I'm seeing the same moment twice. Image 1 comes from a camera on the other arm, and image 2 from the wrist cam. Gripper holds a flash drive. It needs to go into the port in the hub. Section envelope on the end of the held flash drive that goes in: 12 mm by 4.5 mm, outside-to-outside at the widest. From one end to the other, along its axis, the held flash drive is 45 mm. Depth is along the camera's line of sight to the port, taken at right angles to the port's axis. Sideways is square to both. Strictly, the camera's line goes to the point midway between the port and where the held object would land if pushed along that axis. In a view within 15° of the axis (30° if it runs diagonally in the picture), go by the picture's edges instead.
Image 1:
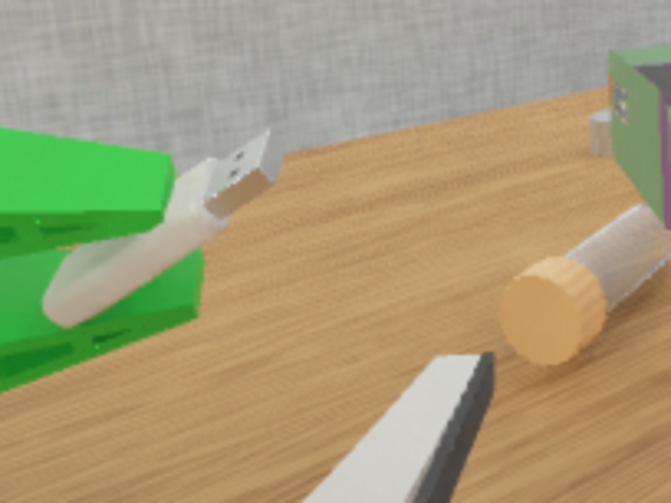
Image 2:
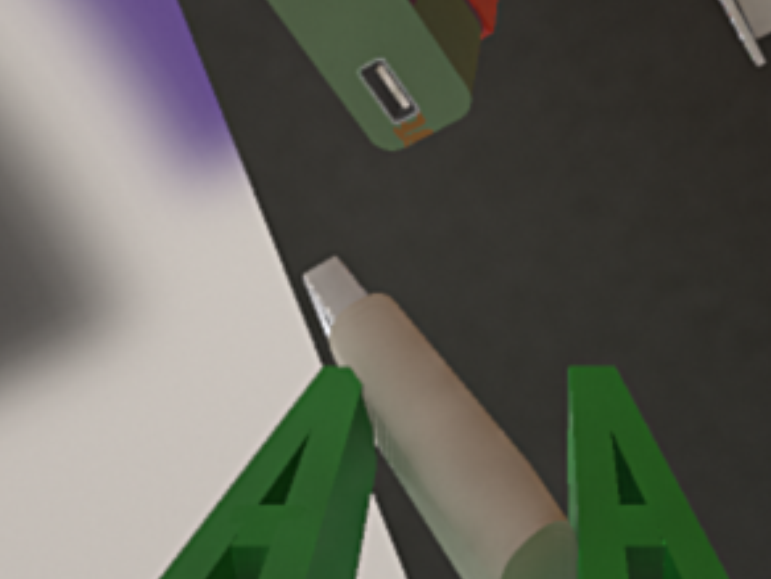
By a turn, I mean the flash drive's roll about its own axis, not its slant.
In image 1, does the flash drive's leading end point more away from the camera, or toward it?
toward

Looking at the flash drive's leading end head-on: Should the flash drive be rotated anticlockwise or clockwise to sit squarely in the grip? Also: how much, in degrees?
anticlockwise, 14°
